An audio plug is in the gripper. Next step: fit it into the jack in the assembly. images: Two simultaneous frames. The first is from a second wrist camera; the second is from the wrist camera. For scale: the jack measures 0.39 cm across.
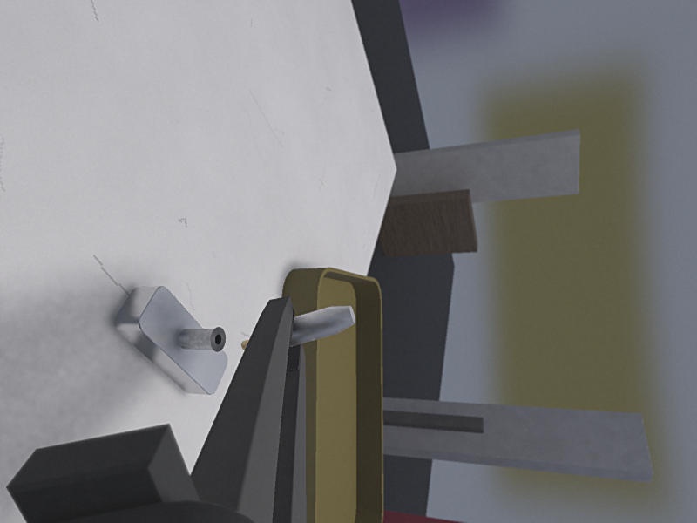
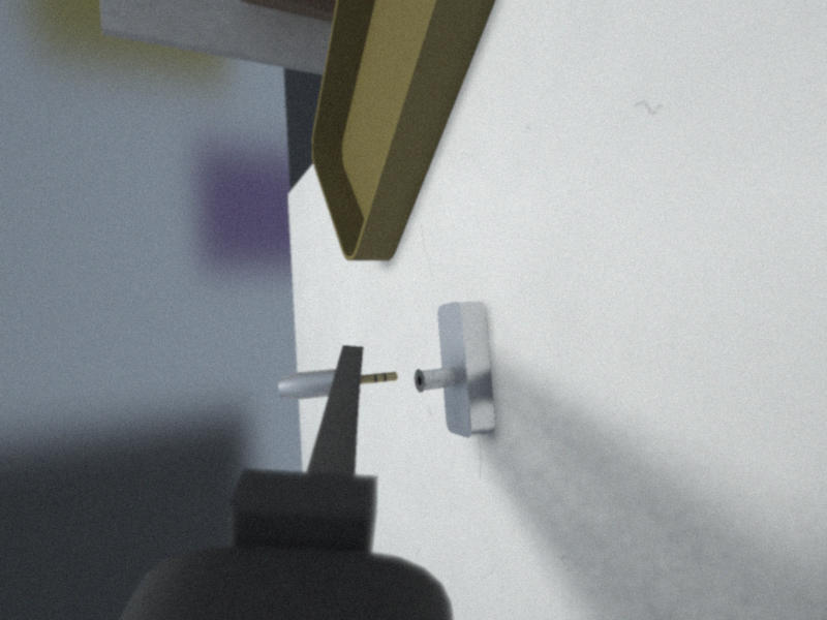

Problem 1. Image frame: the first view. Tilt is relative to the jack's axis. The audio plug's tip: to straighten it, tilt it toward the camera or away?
Away, by 10°.
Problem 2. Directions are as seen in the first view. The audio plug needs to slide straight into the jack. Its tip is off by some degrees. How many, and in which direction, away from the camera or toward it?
10 degrees, toward the camera.
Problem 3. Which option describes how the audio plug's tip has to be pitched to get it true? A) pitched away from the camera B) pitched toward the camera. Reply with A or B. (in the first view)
A
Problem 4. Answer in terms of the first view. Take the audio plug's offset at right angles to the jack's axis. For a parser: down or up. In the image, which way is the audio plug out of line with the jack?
down
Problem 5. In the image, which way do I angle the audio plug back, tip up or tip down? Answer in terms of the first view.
Tip up
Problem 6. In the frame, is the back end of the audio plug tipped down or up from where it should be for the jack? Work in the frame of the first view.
up
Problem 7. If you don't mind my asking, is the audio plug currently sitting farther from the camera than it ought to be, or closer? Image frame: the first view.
farther
